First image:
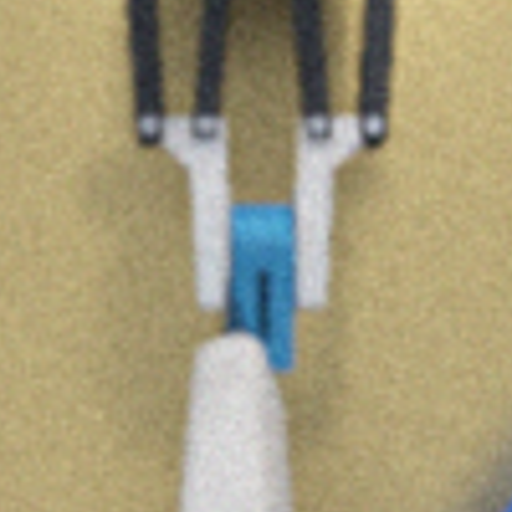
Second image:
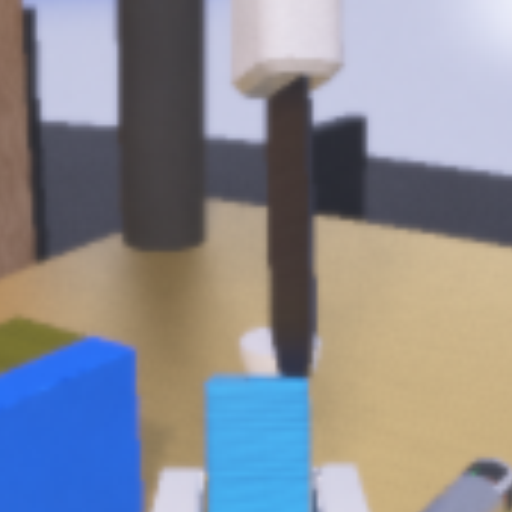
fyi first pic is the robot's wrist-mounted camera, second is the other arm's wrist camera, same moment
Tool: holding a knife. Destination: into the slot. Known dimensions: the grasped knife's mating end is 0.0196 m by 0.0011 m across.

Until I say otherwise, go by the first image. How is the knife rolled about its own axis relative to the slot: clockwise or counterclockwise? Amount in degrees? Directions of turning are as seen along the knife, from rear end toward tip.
counterclockwise, 18°
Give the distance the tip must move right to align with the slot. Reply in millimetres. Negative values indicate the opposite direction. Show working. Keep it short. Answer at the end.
Tip at (239, 308), slot at (263, 308)
Gap along the axis ≈ 0.2 mm
Pushed straight in, it lands at (239, 307)
Its miss has a component of 24.2 px left
Scale that way ≈ 3.97 px/mm
Offset = 24.2 / 3.97 = 6.1 mm
Final answer: 6.1
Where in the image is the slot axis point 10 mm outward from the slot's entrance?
(264, 322)
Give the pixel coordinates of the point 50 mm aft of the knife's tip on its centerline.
(239, 385)
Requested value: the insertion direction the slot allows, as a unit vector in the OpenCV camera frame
[-0.01, -0.41, 0.91]
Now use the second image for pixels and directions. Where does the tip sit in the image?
(293, 376)
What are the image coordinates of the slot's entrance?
(256, 378)
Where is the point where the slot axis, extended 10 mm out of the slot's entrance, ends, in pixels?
(255, 319)
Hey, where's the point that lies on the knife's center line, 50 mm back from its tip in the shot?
(286, 85)
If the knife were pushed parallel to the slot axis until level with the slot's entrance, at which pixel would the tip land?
(293, 377)
